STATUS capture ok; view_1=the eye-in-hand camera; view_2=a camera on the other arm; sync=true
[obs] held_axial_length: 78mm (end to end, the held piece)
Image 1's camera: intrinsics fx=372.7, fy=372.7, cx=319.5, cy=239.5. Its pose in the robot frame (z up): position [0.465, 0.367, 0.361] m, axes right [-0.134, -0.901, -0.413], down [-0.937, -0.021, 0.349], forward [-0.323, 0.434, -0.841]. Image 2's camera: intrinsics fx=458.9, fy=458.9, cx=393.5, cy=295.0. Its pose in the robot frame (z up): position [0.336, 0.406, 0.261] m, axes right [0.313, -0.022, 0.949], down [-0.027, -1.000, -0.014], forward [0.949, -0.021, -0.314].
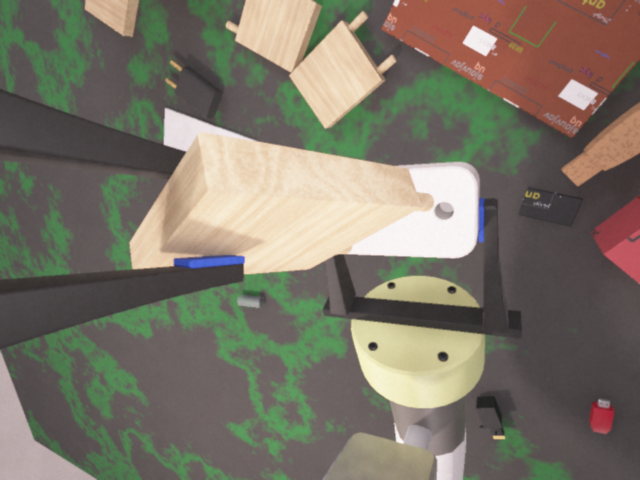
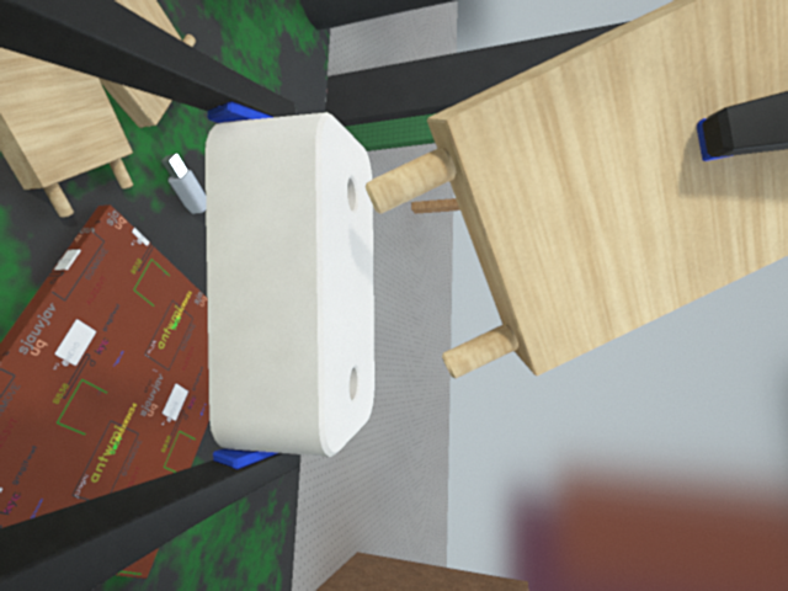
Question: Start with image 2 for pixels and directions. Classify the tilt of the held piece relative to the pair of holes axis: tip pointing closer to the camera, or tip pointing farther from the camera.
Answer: Closer

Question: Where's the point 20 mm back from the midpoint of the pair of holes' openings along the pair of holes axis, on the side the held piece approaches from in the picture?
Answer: (449, 288)

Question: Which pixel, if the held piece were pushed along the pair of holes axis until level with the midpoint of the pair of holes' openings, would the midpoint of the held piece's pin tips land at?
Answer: (349, 291)

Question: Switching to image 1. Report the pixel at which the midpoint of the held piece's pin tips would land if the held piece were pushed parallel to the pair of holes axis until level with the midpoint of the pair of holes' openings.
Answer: (392, 219)

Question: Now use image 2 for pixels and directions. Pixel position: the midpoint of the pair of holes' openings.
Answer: (354, 289)

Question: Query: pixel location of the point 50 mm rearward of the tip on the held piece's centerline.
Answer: (640, 181)

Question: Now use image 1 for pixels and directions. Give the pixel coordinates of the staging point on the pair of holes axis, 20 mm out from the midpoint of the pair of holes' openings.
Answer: (376, 222)

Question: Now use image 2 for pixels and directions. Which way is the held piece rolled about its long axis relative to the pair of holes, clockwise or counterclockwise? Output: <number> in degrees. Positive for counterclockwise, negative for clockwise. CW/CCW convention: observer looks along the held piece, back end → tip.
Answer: 26

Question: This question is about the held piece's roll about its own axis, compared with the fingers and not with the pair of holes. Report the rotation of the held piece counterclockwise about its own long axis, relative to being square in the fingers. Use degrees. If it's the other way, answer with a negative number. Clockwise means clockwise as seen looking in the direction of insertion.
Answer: 24

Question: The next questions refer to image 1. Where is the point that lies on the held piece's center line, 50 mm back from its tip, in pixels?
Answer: (264, 224)

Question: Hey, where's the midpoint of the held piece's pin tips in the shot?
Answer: (383, 226)

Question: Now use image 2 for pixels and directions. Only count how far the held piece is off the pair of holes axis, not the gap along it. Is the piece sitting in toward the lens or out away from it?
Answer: in

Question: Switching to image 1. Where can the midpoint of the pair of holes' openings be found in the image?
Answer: (390, 211)

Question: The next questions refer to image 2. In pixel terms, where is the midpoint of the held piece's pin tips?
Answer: (412, 290)

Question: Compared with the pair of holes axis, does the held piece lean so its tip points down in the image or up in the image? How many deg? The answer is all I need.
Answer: Down, 25°

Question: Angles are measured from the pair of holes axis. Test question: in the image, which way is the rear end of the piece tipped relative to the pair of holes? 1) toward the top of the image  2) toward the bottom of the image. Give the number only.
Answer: 1

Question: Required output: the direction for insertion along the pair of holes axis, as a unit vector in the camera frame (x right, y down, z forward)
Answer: [-0.98, 0.00, 0.22]

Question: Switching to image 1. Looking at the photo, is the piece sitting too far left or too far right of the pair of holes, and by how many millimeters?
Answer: Too far right, 0.6 mm

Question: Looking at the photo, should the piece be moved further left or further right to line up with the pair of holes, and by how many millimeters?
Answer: Further left, 0.6 mm
